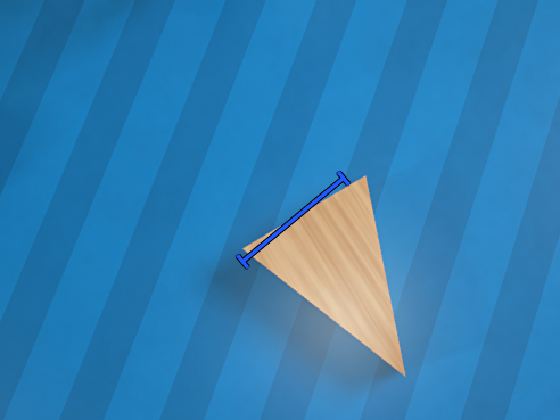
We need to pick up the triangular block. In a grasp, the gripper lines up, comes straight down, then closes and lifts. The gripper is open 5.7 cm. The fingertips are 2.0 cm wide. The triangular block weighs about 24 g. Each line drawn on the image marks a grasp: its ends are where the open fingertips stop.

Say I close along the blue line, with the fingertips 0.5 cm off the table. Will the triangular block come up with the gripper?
No
